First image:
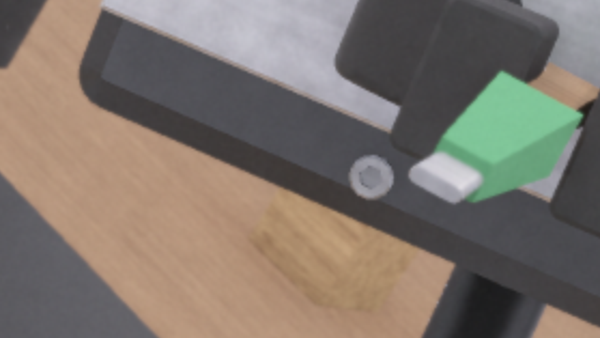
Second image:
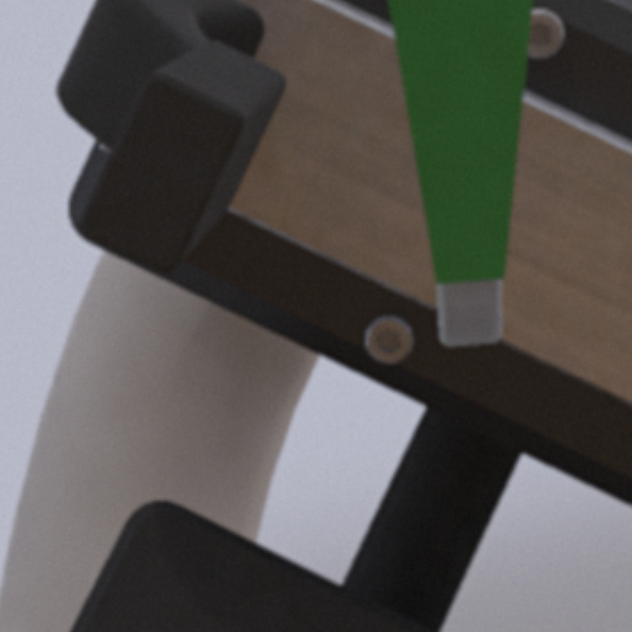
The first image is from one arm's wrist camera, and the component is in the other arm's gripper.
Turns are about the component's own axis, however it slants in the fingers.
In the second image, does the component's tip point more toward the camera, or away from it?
away

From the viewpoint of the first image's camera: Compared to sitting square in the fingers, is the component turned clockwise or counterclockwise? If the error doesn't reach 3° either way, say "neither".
clockwise

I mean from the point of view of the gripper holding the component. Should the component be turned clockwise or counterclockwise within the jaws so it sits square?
clockwise
